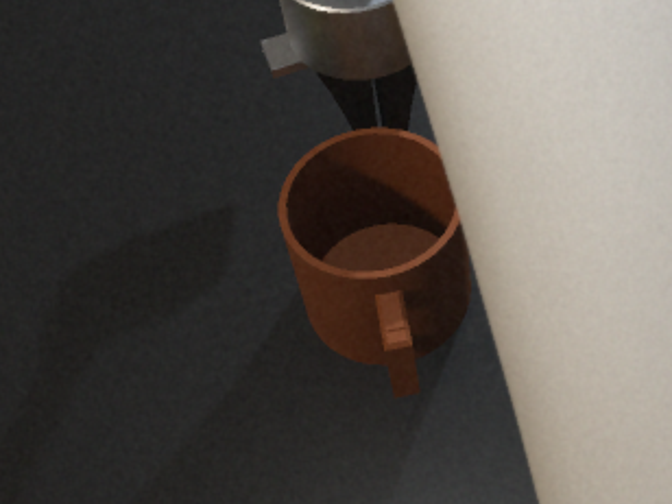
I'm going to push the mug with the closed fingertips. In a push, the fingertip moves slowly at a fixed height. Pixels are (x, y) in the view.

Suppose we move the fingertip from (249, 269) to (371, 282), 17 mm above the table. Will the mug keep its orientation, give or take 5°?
Yes.
